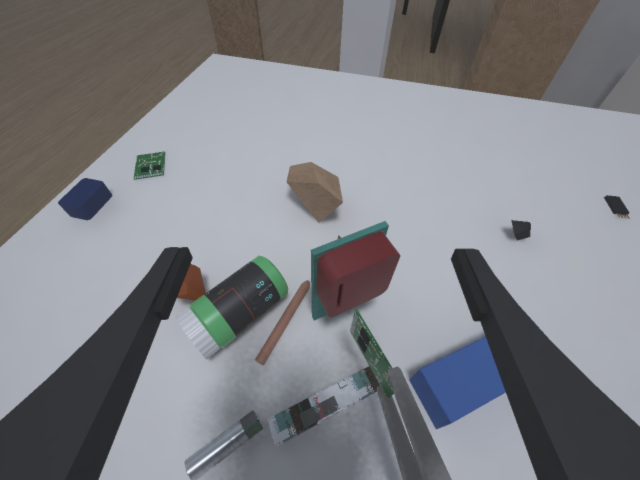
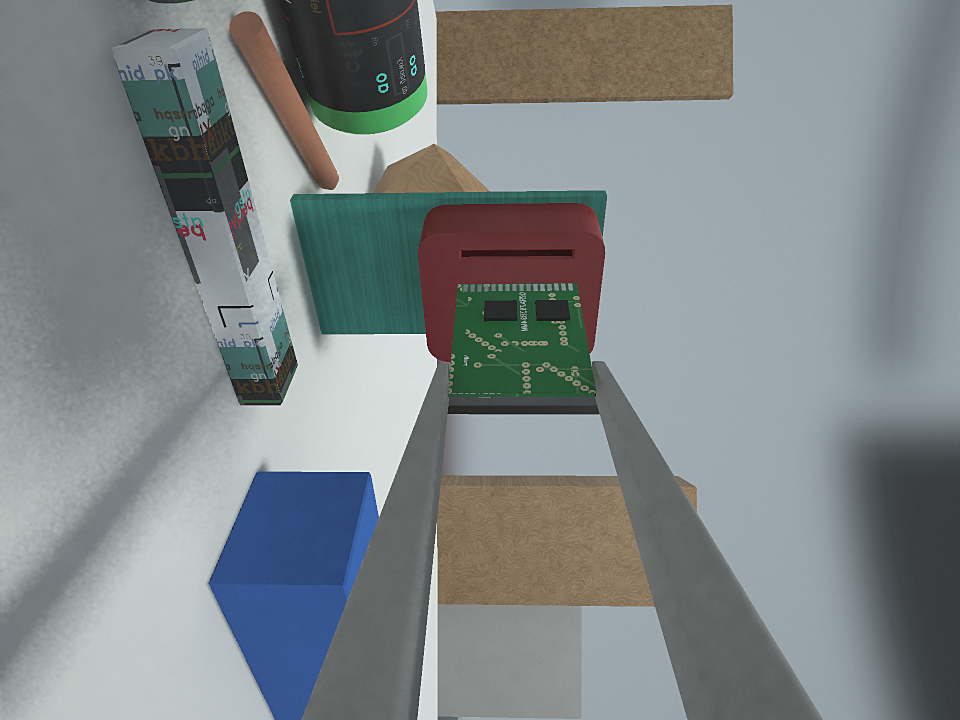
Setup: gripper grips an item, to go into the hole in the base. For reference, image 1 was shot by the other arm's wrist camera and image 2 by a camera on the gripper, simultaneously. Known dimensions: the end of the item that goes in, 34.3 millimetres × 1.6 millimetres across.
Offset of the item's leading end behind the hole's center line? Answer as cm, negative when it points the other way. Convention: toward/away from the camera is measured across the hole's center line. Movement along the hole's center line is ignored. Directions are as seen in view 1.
0.02
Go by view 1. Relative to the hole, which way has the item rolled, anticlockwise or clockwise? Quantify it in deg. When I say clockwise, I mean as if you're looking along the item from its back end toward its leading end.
0 deg
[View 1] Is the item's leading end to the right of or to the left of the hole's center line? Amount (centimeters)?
left, 0.01 cm
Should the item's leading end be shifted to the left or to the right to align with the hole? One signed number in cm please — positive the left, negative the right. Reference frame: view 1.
-0.01
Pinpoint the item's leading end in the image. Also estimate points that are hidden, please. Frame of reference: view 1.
(353, 320)
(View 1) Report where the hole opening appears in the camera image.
(339, 297)
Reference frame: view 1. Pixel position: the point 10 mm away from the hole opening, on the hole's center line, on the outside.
(347, 309)
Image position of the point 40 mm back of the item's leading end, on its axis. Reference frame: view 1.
(388, 381)
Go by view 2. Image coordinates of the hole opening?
(516, 254)
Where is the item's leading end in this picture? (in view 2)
(517, 285)
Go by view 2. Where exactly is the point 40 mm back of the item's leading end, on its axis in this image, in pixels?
(521, 377)
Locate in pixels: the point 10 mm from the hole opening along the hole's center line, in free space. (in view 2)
(517, 271)
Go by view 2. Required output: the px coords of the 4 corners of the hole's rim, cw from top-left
(460, 251), (572, 250), (572, 256), (461, 257)
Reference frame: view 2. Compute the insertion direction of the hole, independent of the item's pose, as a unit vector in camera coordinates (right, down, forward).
[0.03, -0.64, 0.77]
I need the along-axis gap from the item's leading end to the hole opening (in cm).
1.81 cm
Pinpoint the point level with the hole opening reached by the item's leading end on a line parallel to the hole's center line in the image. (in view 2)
(515, 254)
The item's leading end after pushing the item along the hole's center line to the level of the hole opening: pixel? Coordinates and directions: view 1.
(339, 297)
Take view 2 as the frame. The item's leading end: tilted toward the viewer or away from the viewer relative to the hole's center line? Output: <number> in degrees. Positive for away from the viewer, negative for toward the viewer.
-1
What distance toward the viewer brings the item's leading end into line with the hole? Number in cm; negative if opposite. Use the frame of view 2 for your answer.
0.00
